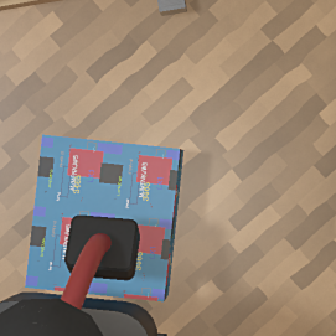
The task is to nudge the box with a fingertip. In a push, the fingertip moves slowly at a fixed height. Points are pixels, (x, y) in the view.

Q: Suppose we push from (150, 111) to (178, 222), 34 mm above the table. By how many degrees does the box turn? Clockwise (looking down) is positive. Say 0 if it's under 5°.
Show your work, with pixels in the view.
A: In the view, it goes mostly down.
The center of mass is at (107, 216).
The push's line passes right of the center of mass.
Pushing down, right of the center of mass, turns it clockwise.
Answer: 37
